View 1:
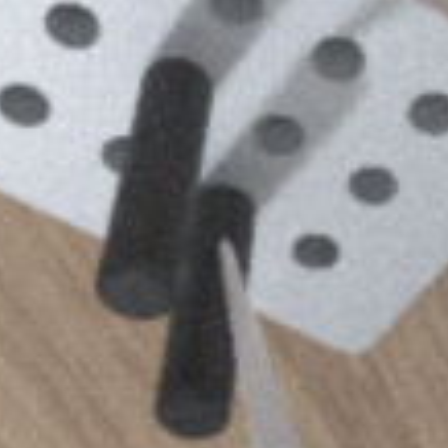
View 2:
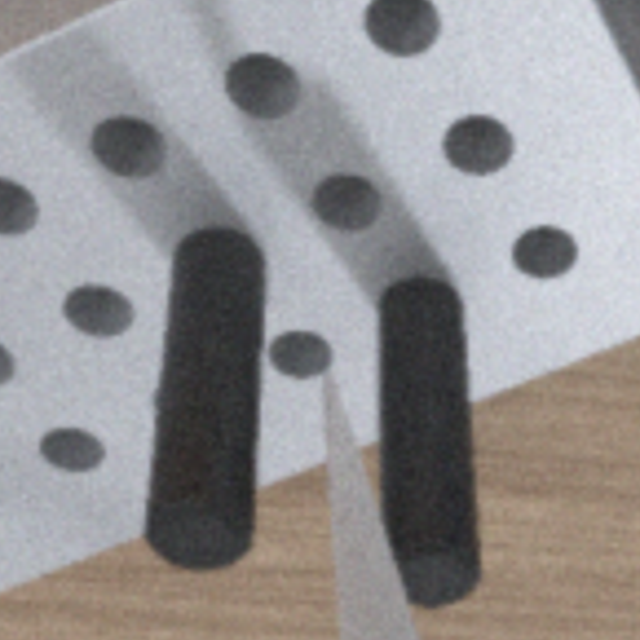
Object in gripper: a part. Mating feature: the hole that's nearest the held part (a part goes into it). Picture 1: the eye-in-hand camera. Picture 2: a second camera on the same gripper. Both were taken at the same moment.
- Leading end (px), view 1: [224, 244]
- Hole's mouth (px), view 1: [278, 135]
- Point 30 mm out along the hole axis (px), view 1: [259, 293]
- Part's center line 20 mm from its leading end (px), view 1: [252, 358]
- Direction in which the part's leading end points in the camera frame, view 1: [-0.26, -0.71, 0.66]
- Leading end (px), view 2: [328, 379]
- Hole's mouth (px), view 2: [347, 202]
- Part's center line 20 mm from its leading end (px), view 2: [350, 492]
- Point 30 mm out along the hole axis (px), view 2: [346, 409]
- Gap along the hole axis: 21.0 mm
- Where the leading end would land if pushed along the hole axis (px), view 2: [330, 240]
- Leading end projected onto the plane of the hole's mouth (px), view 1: [240, 137]
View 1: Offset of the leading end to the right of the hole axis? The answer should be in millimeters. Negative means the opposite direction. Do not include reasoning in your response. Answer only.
-4.9
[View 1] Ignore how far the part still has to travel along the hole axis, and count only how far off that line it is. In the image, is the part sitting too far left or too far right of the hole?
Left
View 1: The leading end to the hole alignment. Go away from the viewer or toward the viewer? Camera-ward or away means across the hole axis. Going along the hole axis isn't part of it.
Toward
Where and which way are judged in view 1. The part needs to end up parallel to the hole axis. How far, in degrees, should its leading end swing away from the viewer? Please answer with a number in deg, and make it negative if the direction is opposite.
-3
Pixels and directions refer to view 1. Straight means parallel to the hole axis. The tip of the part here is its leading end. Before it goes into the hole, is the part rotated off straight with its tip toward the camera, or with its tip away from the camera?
It's rotated with its tip away from the camera.
